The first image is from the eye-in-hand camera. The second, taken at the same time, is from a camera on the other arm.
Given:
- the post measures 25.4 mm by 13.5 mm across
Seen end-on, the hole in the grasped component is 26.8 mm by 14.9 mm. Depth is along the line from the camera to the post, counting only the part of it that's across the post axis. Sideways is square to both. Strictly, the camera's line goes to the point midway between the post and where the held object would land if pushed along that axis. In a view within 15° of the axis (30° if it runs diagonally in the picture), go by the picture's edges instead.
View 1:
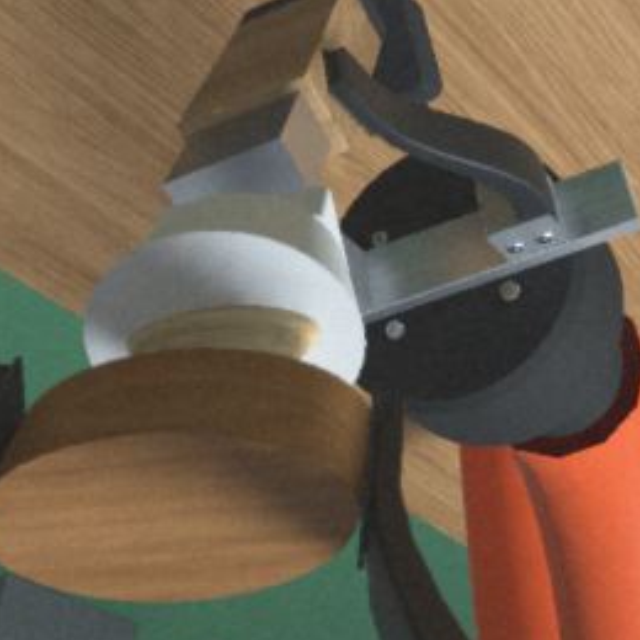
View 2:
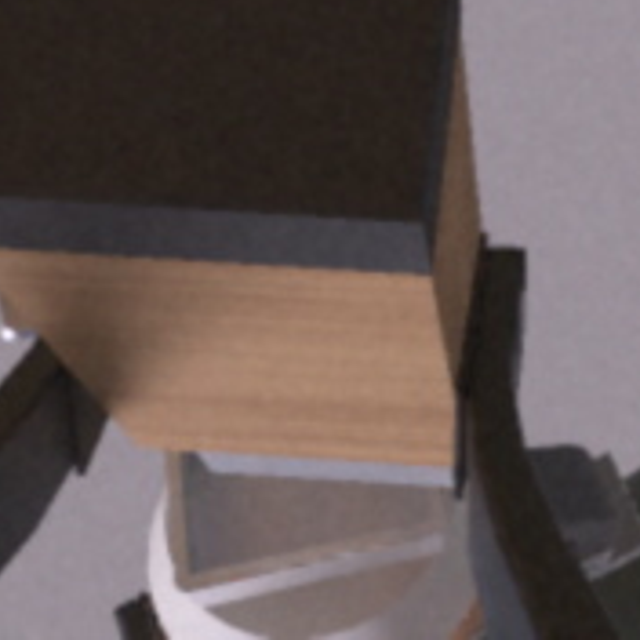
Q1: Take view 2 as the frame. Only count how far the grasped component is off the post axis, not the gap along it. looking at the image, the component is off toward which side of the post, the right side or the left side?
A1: the left side
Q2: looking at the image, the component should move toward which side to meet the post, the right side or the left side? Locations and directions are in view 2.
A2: the right side
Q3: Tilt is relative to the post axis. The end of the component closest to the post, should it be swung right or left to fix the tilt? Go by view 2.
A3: It should be swung left.
